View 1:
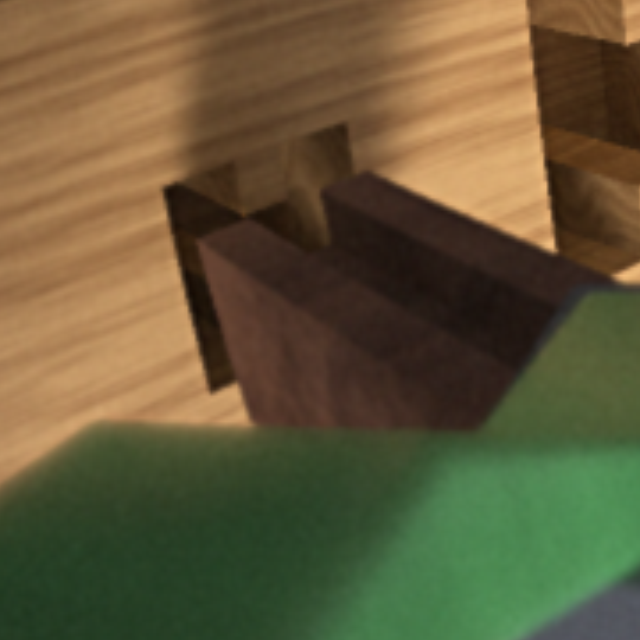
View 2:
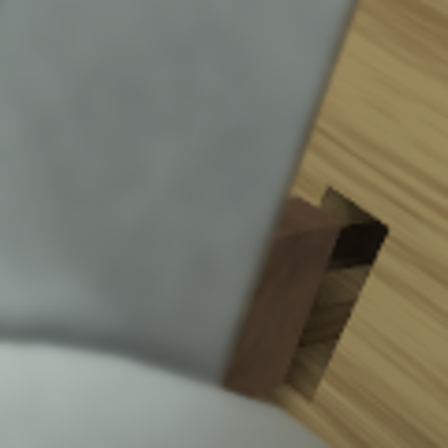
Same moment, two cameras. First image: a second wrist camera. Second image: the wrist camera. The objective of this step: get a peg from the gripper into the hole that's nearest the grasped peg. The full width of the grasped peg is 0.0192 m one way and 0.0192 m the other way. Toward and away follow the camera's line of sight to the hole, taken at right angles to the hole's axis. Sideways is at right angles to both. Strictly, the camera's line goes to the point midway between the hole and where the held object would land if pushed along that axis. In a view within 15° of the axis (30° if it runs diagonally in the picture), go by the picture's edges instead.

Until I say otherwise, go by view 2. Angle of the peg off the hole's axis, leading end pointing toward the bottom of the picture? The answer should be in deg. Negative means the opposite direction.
-3
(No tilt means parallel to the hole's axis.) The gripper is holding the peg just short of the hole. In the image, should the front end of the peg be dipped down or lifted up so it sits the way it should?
down
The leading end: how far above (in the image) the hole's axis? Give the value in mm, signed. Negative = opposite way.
0.7
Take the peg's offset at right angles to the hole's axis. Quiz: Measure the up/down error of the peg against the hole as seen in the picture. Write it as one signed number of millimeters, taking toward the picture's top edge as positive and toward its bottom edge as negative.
+0.7 mm
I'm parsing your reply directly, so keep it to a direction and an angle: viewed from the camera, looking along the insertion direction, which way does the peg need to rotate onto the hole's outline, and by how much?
clockwise 3°
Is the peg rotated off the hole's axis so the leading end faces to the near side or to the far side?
Far side
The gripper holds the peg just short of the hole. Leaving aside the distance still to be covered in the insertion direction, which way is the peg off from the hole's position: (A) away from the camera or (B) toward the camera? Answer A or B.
B
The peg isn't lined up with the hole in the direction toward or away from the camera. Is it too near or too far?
Too near
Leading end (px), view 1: (304, 294)
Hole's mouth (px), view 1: (276, 256)
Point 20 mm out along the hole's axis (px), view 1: (380, 307)
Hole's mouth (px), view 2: (272, 259)
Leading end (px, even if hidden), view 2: (240, 257)
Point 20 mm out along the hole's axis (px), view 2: (138, 279)
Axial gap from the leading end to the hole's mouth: 7.1 mm
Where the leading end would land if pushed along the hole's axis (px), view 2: (285, 250)
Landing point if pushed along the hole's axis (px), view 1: (270, 276)
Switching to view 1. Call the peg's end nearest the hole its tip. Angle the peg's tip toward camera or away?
toward
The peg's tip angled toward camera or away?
away
